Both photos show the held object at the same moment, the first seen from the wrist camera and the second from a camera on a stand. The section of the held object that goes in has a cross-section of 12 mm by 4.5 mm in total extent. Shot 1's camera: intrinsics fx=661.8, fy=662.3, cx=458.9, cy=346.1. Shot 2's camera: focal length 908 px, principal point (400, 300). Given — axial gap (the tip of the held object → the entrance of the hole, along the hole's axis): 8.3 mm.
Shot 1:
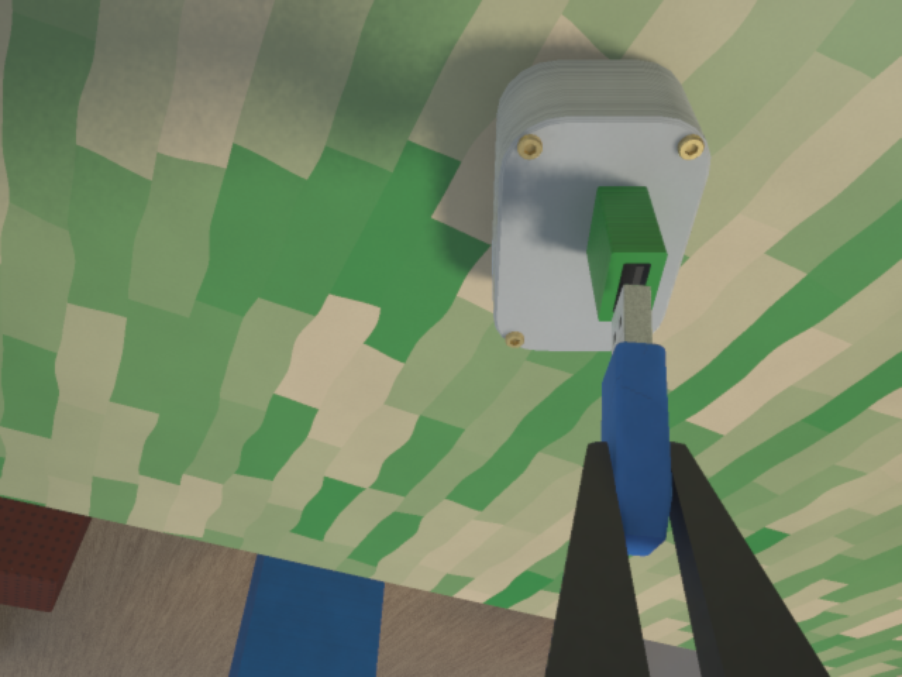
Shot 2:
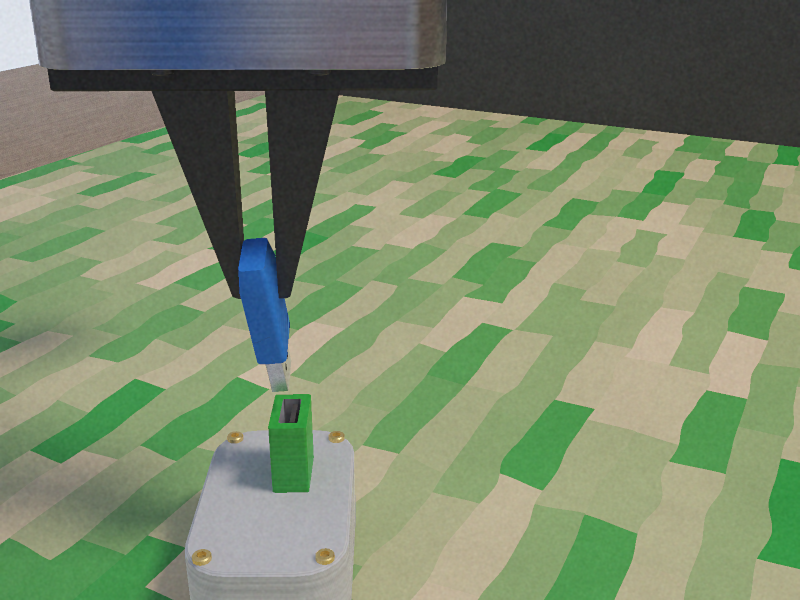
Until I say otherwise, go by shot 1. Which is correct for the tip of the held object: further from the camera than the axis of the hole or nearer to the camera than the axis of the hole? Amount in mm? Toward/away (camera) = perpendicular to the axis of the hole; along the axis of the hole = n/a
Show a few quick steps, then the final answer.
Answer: Shot 1: tip at (630, 303), hole at (631, 288)
Shot 2: tip at (281, 376), hole at (290, 410)
Let g be the gap along the axis, d the offset away from shot 1's camera, and s the offset to the right in shot 1
s ≈ -0.7 mm
In shot 1 it looks 2.4 mm out along the axis: 0.7 g + 0.72 d = 2.4
In shot 2 it looks 9.4 mm out along the axis: 0.85 g - 0.51 d + 0.11 s = 9.4
Solving: g = 8.3 mm, d = -4.7 mm
=> Nearer, 4.7 mm

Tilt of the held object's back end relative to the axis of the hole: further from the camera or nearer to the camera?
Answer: Further
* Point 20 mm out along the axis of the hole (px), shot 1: (650, 370)
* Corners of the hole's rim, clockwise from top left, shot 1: (623, 263), (651, 263), (638, 313), (612, 312)
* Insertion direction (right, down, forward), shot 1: [0.02, -0.74, 0.68]
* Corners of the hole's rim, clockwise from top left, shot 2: (283, 398), (301, 398), (297, 423), (278, 423)
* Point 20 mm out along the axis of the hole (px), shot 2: (286, 345)
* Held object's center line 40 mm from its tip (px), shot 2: (254, 259)
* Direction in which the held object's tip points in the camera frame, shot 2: [0.09, 0.77, 0.63]
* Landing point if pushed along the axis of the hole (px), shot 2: (283, 402)
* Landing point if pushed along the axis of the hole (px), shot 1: (623, 271)

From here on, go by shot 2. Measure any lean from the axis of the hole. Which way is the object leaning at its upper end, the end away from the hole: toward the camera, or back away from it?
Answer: Toward the camera

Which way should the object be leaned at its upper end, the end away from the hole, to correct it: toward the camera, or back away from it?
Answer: Back away from it
